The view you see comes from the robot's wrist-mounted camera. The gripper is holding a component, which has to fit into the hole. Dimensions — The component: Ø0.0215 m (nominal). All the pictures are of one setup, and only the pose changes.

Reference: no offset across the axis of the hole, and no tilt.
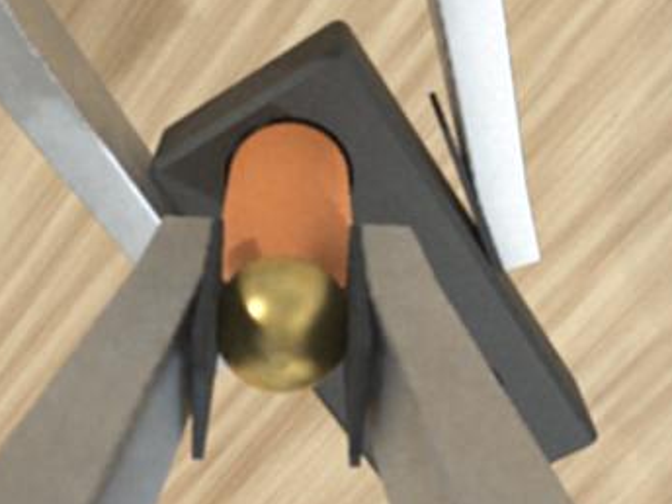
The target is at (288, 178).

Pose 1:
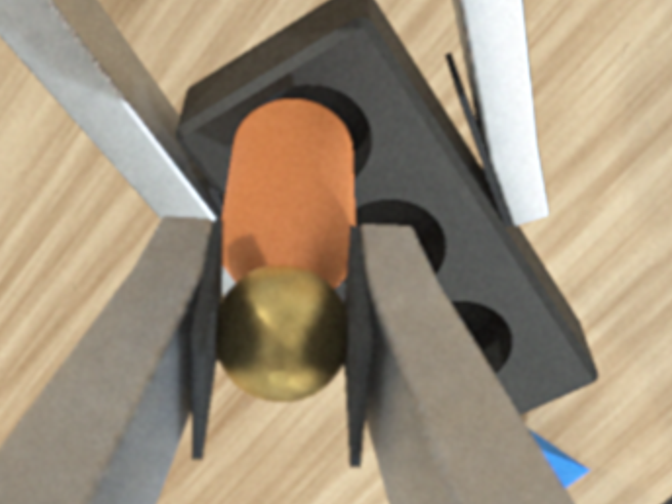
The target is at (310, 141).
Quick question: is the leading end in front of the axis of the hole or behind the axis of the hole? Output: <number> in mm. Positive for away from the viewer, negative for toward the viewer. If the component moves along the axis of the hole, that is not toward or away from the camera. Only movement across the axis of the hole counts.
-3.5
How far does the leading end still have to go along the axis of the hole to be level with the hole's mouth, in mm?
11.1 mm

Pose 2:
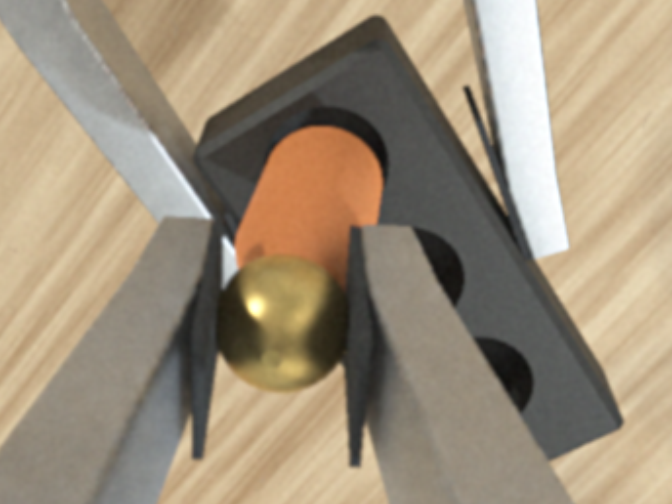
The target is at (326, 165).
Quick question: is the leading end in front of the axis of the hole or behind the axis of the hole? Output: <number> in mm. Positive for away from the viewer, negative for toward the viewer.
-0.6
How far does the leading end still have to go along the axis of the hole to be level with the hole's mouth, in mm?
9.4 mm

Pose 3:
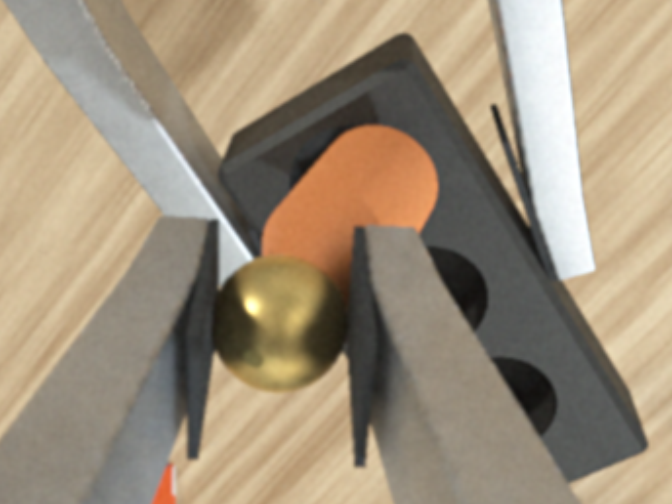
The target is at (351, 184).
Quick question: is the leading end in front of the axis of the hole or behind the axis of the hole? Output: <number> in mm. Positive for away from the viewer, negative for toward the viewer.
-4.9
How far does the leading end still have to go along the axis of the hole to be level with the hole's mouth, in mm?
9.2 mm

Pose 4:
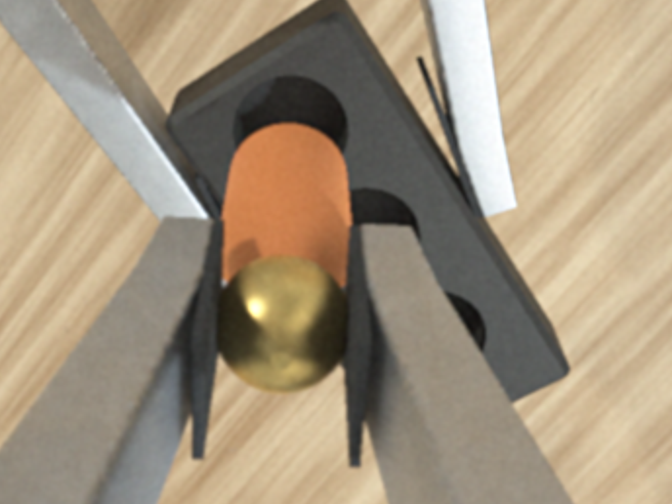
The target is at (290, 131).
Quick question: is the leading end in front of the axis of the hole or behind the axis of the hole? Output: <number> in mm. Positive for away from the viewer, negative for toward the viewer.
-0.1
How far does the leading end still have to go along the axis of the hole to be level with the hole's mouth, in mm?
25.6 mm

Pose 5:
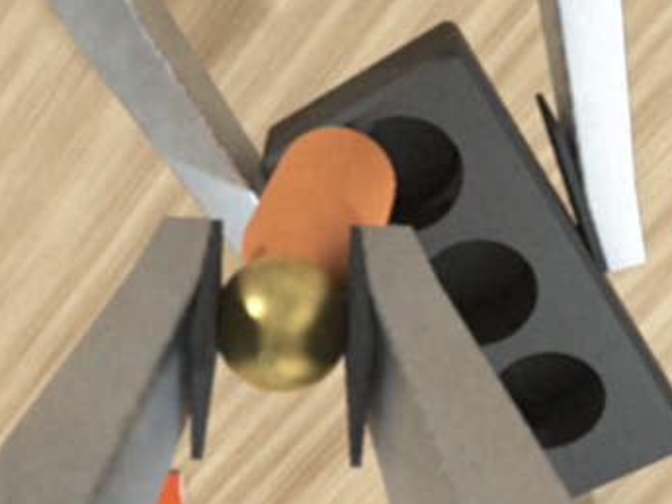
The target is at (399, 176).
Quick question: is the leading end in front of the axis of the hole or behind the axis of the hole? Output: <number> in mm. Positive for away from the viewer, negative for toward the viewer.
-1.2
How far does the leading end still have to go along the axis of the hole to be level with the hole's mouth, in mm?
3.9 mm

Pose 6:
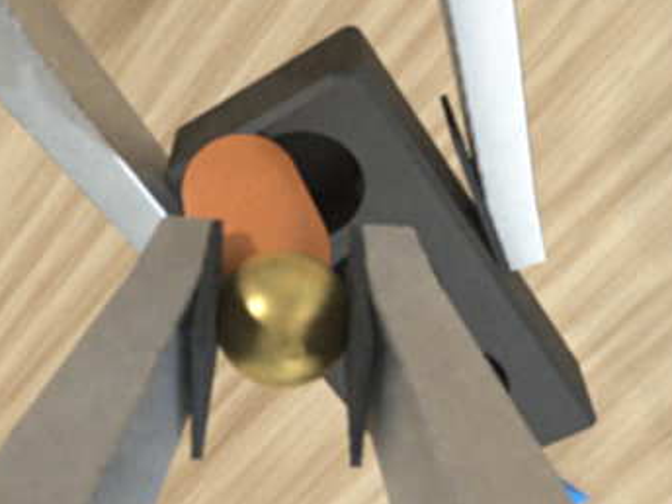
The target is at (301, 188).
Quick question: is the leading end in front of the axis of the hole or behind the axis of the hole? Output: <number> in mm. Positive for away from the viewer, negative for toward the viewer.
-0.7
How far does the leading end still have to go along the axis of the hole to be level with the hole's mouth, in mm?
3.5 mm
